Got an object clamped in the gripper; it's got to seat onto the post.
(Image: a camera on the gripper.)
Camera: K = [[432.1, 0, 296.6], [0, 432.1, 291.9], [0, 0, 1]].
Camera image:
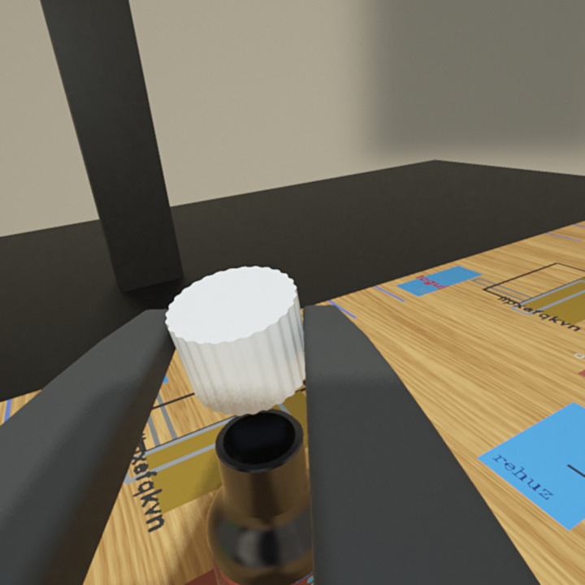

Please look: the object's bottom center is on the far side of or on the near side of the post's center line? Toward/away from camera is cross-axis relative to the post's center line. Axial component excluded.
Far side
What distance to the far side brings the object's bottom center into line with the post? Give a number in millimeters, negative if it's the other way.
-6.8
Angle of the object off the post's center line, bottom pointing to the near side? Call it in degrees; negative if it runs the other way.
-8
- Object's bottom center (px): [251, 369]
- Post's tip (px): [259, 436]
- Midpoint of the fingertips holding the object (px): [242, 319]
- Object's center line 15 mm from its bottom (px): [235, 316]
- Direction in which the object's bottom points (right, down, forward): [0.16, 0.83, 0.54]
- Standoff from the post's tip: 13.7 mm
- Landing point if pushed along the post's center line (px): [258, 416]
